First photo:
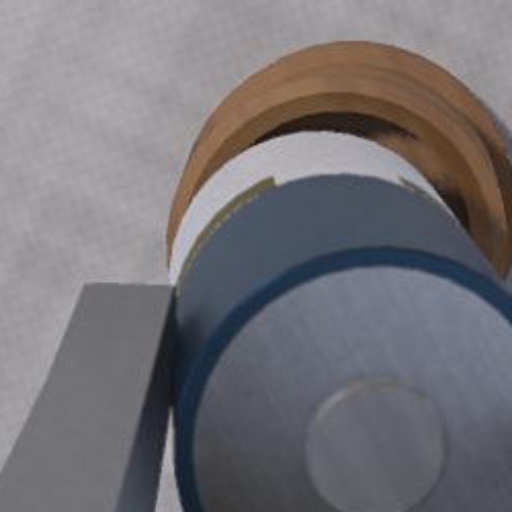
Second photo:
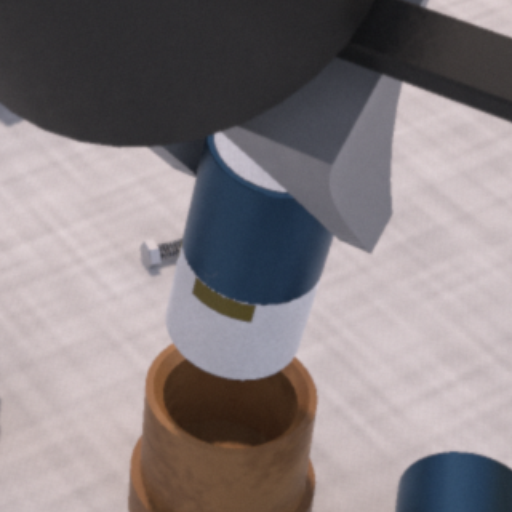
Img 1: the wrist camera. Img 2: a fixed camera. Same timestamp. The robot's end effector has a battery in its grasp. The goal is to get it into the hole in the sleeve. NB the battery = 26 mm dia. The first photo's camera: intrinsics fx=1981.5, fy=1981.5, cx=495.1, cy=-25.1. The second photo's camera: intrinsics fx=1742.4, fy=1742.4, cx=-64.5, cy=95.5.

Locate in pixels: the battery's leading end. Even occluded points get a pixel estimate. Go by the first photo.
(315, 274)
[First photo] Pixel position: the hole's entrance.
(337, 247)
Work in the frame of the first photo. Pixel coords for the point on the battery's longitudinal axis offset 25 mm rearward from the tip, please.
(340, 345)
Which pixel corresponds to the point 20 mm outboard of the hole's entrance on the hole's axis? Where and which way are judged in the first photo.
(325, 280)
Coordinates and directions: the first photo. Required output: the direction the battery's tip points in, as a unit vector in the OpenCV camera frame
[-0.17, -0.07, 0.98]
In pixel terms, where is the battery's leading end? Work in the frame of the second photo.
(232, 326)
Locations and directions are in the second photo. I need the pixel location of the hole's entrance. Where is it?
(230, 390)
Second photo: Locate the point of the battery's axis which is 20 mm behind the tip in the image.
(251, 257)
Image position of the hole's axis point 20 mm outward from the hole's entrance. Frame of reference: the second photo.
(238, 316)
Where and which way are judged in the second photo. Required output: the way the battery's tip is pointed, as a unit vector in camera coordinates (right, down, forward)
[-0.05, 0.72, 0.69]
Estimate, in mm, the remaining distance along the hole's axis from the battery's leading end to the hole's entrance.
17 mm
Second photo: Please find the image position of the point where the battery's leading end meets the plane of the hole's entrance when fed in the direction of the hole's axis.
(226, 388)
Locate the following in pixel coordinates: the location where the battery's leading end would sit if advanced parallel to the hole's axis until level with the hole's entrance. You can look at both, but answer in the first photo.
(326, 246)
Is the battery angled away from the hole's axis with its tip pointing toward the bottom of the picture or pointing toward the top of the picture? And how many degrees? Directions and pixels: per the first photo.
3.6° up
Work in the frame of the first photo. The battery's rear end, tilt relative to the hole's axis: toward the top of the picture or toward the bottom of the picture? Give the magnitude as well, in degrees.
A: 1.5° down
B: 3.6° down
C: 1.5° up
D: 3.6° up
B
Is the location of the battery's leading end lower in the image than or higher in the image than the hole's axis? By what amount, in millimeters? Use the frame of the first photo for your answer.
0 mm
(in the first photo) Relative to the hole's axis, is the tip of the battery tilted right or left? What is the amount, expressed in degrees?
8.0° left
